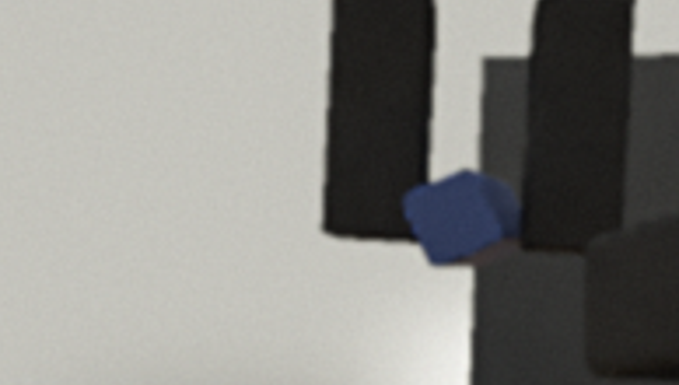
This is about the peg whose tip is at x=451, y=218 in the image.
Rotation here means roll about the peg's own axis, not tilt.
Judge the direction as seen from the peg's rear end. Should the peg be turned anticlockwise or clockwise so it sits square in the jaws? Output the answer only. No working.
anticlockwise
